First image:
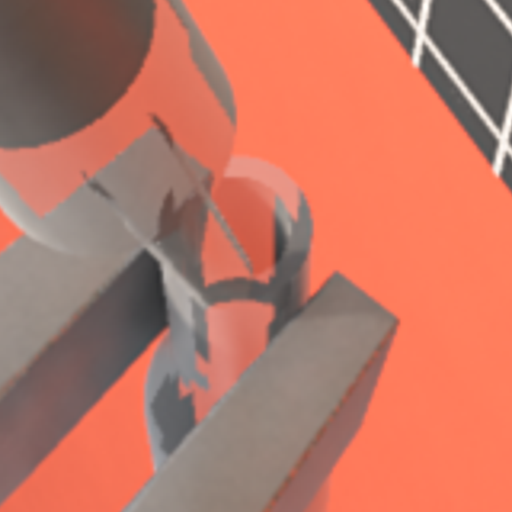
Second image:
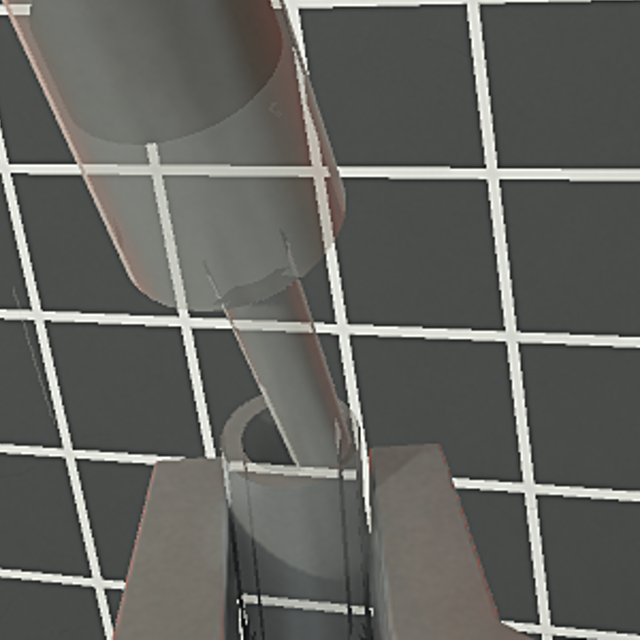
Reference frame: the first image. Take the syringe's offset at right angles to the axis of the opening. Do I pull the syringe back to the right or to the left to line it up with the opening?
right

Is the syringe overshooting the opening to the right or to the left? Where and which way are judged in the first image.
left

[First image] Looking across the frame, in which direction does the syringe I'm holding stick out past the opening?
To the left.

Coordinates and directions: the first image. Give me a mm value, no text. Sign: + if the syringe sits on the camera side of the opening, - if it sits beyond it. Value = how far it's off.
4.6

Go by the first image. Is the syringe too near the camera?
Yes

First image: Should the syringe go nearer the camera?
No

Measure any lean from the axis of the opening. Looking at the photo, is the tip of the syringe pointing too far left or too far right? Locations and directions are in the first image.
It's pointing too far right.

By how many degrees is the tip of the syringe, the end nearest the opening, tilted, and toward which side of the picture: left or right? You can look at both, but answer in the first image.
14° to the right

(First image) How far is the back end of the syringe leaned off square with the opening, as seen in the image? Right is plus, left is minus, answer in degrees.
-14°
